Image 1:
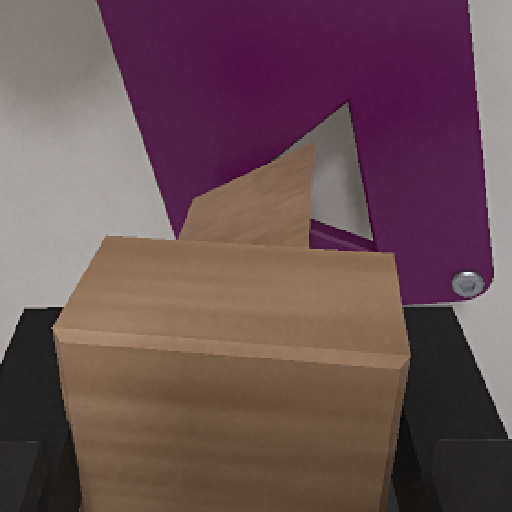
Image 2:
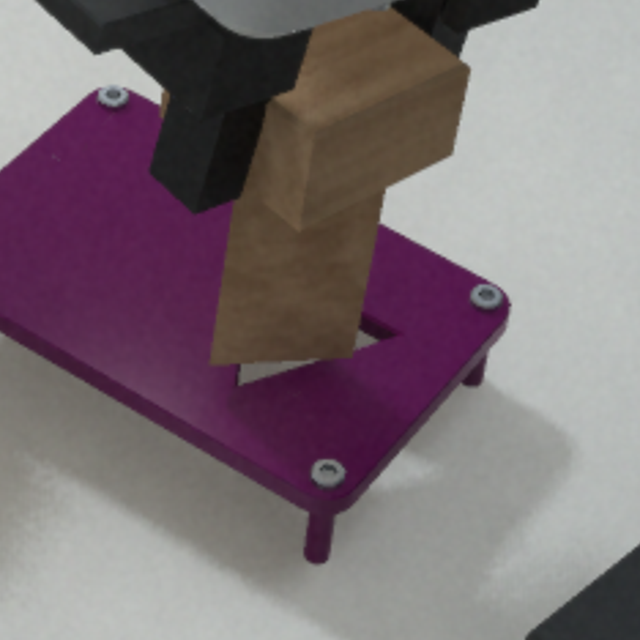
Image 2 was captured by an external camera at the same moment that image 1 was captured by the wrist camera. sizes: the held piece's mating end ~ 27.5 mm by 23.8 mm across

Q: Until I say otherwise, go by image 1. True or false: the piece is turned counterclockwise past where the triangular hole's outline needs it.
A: False
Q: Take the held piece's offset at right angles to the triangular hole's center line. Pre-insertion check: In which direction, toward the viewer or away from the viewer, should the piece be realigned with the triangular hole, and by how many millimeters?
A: Toward the viewer, 4 mm
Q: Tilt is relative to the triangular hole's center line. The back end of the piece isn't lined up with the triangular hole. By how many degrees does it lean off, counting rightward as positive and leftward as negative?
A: +5°
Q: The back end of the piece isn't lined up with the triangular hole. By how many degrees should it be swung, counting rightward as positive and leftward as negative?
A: -5°
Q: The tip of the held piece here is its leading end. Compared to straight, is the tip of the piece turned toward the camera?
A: No
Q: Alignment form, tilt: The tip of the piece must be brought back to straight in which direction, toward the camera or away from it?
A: The tip must be brought back 3° toward the camera.
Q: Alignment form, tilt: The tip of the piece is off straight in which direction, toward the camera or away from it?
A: The tip is off straight by 3° away from the camera.
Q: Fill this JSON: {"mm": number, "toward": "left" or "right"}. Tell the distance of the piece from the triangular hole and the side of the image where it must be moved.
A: {"mm": 8, "toward": "right"}
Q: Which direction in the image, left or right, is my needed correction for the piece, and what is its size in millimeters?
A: Right, 8 mm
